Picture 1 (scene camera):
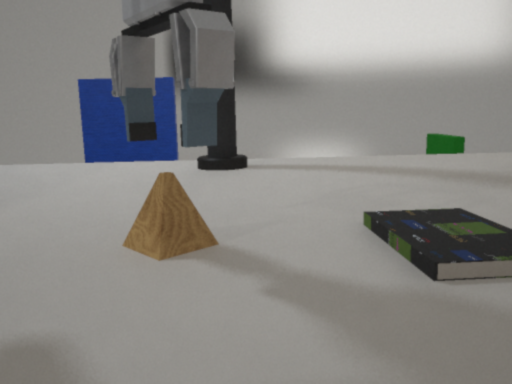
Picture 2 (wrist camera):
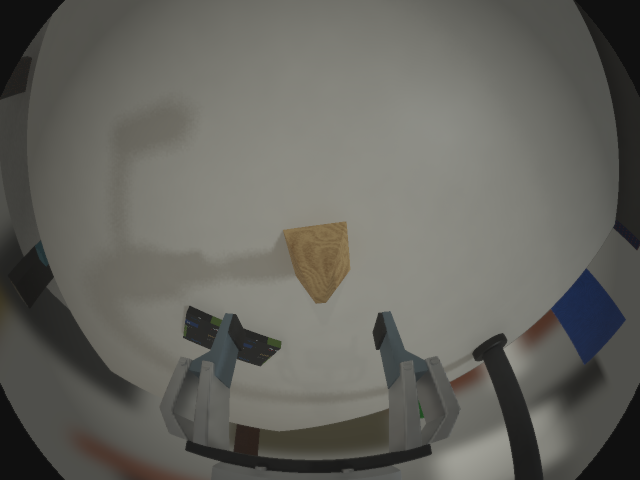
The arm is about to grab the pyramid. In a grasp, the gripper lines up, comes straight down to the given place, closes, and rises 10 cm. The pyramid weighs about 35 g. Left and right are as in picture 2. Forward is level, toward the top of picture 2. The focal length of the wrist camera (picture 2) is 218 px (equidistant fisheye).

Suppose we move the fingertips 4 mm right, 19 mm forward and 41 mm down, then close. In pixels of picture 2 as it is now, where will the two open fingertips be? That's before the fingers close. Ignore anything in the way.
(254, 260) and (372, 257)

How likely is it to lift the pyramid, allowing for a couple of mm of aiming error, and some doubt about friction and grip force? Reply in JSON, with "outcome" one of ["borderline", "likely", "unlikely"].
{"outcome": "borderline"}

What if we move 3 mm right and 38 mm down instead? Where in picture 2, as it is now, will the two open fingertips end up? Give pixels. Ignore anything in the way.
(256, 282) and (368, 279)

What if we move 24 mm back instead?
(250, 343) and (368, 341)
